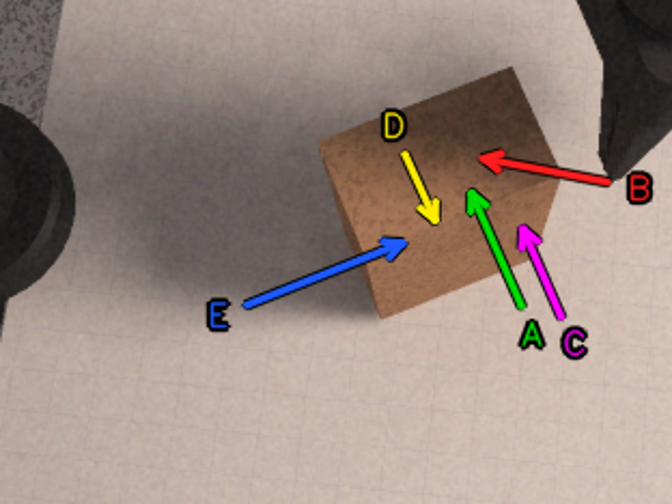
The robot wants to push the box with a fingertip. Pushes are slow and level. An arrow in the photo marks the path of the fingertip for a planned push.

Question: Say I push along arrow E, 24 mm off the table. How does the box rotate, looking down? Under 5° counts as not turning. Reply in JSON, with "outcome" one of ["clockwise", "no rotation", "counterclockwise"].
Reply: {"outcome": "no rotation"}
